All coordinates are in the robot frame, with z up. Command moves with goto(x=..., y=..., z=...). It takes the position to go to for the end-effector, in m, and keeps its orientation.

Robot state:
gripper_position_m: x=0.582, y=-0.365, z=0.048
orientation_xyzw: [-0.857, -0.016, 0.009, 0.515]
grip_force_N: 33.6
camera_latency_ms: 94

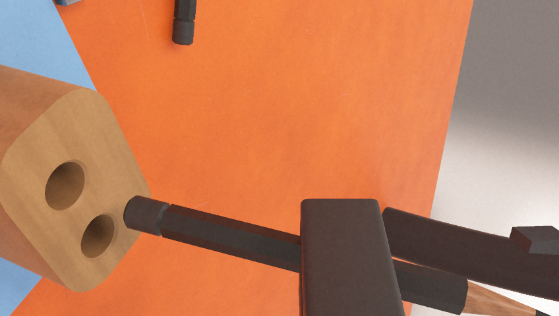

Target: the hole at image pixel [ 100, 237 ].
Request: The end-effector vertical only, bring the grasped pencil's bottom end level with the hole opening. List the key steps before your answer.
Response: Now at x=0.582, y=-0.365, z=0.048
Move by x=0.000, y=0.000, z=-0.009
x: 0.582 + 0.000 = 0.582
y: -0.365 + 0.000 = -0.365
z: 0.048 - 0.009 = 0.039
So: goto(x=0.582, y=-0.365, z=0.039)

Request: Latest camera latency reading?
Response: 94 ms
